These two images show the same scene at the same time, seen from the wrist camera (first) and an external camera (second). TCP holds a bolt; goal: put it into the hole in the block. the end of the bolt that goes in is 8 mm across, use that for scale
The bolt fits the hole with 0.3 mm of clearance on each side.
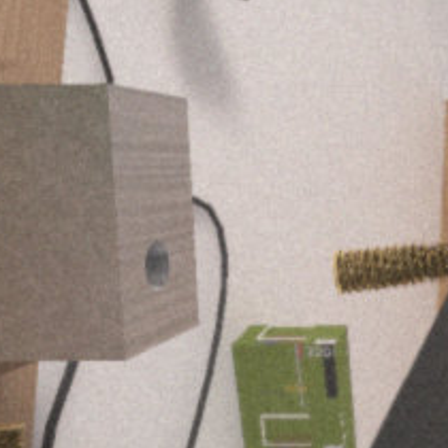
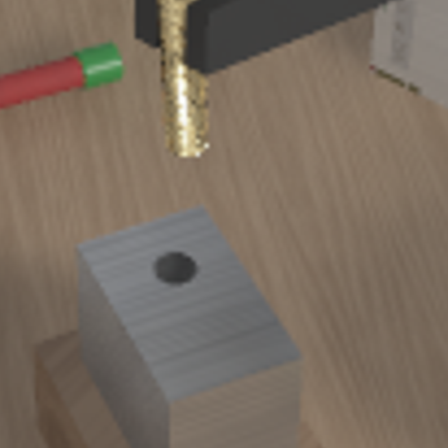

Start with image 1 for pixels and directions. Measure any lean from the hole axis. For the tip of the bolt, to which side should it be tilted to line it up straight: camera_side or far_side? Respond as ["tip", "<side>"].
["tip", "far_side"]
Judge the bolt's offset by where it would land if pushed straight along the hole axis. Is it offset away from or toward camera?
Toward
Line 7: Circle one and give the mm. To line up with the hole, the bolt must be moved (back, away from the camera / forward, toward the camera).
Back, away from the camera, 2.2 mm
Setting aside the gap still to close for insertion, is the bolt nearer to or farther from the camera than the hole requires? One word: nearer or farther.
nearer
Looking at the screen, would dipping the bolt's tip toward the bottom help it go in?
No
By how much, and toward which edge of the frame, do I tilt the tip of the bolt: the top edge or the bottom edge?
6° toward the top edge
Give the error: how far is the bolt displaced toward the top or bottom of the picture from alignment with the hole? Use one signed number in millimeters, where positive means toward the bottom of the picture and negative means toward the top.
+1.3 mm
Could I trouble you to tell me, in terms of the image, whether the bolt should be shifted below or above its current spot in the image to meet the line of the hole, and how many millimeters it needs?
Above, 1.3 mm
